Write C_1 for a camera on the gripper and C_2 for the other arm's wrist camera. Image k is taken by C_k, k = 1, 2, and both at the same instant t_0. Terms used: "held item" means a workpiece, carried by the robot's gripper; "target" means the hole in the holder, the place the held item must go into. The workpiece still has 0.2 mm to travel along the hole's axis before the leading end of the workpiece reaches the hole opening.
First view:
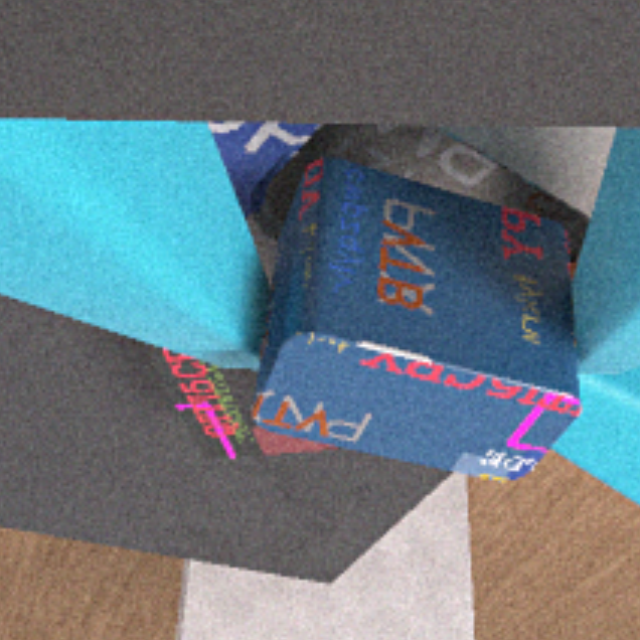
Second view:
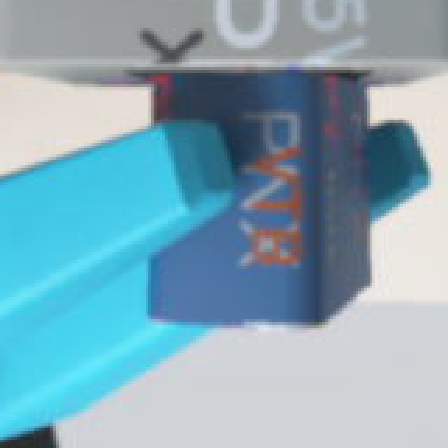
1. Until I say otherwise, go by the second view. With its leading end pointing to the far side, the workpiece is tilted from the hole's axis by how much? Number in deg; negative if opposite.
0
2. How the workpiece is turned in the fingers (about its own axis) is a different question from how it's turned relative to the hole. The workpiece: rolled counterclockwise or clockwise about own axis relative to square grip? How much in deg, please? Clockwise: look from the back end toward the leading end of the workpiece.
clockwise, 21 degrees
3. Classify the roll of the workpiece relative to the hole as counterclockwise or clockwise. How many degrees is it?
counterclockwise, 16 degrees
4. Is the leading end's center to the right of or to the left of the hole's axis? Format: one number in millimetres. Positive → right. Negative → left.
2.6
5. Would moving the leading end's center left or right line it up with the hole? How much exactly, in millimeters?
left, 2.6 mm
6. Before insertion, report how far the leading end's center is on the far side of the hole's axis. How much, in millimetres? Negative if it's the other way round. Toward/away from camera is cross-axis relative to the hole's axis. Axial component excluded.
-0.3
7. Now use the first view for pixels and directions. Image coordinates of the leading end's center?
(421, 241)
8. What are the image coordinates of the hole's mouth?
(431, 230)
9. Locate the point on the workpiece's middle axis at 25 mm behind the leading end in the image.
(416, 386)
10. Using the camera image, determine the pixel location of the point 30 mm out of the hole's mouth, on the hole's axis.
(425, 407)
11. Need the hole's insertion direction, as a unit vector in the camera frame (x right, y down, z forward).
[0.02, -0.79, 0.62]
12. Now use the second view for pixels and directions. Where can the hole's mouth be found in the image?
(250, 77)
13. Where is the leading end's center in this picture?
(269, 78)
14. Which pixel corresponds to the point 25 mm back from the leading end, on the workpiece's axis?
(269, 265)
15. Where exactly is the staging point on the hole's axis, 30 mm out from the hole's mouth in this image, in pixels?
(250, 303)
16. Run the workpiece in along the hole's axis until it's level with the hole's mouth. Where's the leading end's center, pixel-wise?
(269, 77)
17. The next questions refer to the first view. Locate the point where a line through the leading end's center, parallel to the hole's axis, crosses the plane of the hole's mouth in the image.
(421, 241)
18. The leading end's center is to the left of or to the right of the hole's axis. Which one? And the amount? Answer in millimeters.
left, 1.3 mm
